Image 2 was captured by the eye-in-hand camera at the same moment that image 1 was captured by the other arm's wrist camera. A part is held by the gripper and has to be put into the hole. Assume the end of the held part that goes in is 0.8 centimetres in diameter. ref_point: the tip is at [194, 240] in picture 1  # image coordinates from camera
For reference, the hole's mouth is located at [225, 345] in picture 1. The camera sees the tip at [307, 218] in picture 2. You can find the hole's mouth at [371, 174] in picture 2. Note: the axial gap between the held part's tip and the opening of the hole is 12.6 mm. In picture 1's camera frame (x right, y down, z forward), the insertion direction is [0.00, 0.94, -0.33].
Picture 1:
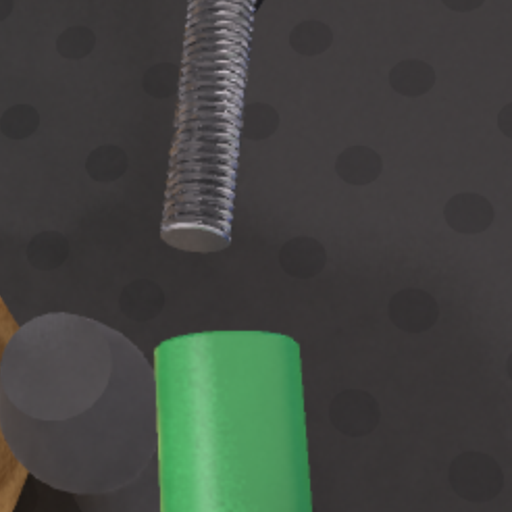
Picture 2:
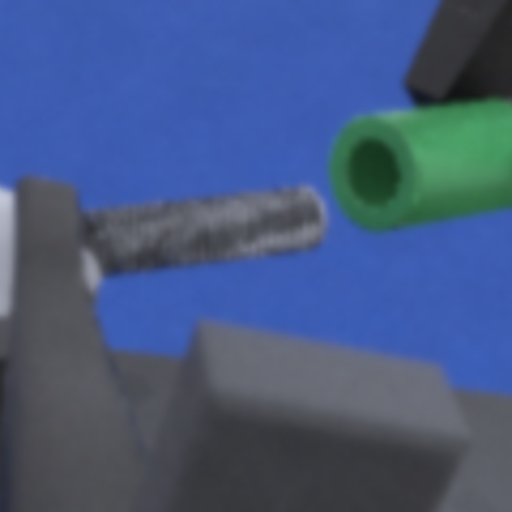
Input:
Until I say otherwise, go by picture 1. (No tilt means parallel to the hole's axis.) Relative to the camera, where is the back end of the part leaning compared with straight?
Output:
Away from the camera
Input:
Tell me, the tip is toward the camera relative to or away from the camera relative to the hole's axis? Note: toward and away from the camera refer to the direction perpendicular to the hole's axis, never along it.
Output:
Away
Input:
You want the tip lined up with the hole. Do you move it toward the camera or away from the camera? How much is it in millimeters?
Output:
Toward, 3.2 mm
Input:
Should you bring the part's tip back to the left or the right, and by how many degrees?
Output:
The right, 9°
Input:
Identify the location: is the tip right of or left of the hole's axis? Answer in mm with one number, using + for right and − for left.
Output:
-2.7
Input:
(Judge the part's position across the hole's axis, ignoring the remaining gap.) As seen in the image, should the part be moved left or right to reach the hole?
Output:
Right
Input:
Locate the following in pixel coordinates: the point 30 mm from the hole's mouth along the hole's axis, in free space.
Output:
[210, 82]
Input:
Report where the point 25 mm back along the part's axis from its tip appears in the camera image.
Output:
[217, 43]
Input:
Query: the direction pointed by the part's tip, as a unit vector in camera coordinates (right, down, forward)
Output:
[-0.16, 0.92, -0.37]
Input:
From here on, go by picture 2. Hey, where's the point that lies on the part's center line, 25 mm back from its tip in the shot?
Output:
[127, 240]
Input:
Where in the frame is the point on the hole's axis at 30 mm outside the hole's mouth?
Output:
[193, 200]
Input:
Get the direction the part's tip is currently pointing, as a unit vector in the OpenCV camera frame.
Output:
[0.90, -0.09, 0.43]
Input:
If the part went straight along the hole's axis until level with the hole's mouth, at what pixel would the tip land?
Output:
[377, 206]
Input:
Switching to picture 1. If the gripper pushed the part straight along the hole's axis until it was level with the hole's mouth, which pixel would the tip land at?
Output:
[200, 353]
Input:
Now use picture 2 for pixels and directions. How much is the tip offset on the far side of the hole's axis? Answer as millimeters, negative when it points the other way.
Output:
-0.2
